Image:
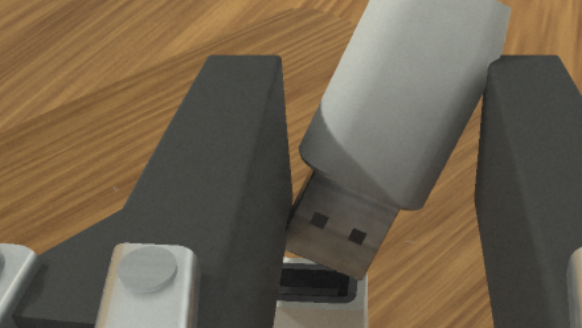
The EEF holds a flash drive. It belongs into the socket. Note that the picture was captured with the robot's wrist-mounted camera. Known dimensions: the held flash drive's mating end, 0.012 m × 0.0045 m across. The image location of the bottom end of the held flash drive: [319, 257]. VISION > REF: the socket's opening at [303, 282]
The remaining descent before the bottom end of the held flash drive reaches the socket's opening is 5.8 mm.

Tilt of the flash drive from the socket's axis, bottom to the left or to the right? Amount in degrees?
29 deg left
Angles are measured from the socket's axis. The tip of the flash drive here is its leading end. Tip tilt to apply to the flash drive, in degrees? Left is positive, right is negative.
-29°
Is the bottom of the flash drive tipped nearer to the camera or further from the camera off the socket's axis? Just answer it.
Nearer
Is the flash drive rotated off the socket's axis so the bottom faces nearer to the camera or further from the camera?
Nearer
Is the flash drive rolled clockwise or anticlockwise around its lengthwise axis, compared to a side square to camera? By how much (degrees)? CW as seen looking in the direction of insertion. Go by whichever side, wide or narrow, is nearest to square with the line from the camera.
11 deg anticlockwise
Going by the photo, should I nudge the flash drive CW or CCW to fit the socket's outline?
Nudge it 2° CW.
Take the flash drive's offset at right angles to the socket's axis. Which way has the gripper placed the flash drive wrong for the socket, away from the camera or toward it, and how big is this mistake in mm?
Toward the camera, 1.5 mm.
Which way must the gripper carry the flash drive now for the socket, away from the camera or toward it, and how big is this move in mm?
Away from the camera, 1.5 mm.
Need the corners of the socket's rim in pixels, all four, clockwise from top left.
[260, 267], [350, 271], [347, 297], [254, 293]
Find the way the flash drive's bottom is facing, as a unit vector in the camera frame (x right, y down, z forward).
[-0.44, 0.88, 0.16]
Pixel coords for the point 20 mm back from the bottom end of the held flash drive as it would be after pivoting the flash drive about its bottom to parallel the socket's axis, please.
[310, 130]
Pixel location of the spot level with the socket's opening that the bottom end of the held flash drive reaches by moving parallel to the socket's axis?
[322, 288]
